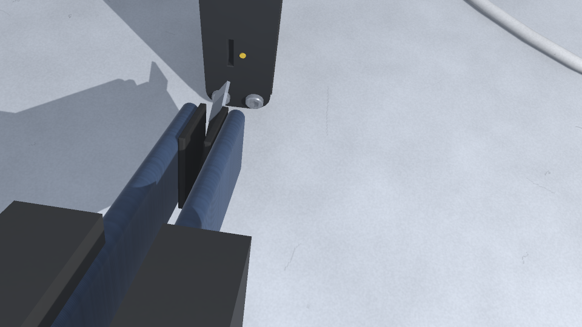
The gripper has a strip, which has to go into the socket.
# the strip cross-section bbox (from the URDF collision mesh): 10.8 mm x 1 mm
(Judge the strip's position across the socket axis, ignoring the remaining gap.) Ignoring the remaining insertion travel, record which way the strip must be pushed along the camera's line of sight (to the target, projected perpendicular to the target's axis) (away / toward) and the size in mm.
Toward, 3 mm

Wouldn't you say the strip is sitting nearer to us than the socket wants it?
No

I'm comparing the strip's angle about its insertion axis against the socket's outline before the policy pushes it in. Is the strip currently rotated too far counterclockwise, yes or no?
No.

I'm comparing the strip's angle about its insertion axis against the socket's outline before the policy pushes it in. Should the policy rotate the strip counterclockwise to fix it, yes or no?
Yes.

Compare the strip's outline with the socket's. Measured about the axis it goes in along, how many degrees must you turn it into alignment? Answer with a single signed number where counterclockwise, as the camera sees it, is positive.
+24 degrees

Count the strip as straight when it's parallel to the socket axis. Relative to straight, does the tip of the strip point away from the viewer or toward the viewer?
toward

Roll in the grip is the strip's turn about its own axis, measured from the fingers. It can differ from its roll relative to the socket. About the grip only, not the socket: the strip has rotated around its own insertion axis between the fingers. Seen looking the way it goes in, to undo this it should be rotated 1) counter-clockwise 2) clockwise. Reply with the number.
1
